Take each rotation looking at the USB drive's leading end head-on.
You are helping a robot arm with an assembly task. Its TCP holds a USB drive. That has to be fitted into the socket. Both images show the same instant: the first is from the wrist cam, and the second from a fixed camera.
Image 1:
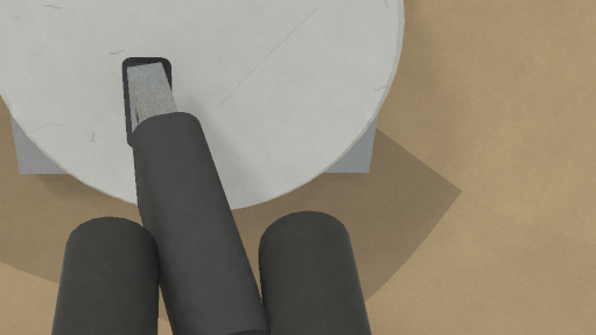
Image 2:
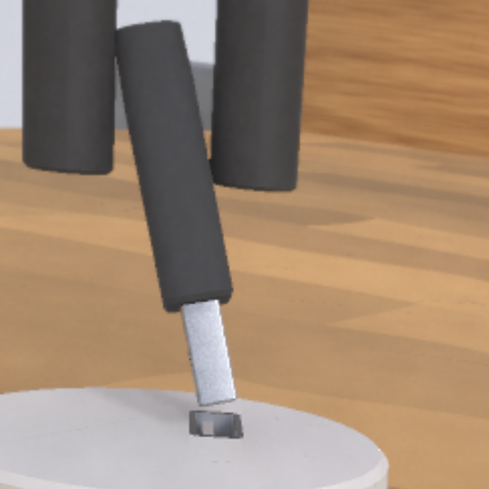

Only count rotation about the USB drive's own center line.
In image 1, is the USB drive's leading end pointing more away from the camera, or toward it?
Away
